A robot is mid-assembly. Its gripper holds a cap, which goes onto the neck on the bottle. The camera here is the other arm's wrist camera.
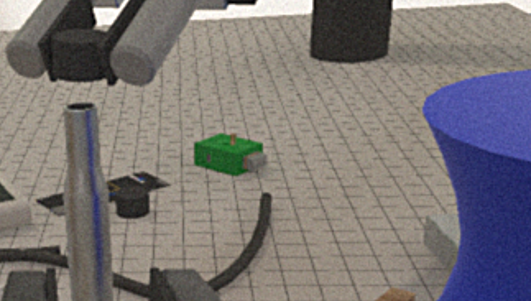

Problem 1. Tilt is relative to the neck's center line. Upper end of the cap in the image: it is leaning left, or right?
right
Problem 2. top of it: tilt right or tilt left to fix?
left
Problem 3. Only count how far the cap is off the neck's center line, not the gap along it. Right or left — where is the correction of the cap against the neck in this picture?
Left
